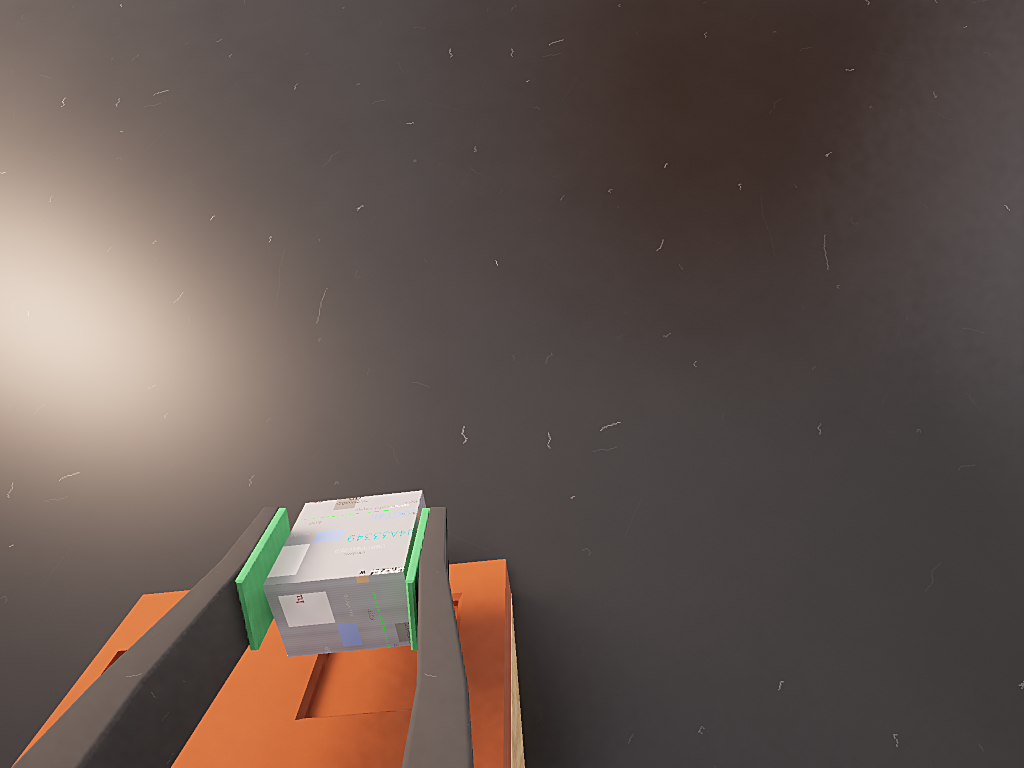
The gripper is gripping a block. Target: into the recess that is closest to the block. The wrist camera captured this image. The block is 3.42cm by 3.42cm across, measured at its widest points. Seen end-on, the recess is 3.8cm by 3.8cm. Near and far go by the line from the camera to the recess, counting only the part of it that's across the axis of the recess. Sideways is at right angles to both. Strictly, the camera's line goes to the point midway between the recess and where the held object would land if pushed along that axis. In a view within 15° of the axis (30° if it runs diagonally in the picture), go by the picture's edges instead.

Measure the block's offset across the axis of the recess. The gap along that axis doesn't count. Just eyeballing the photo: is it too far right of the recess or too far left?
It's too far left.

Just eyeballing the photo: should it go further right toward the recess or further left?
It should go further right.

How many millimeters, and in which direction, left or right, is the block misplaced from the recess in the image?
1.4 mm, left
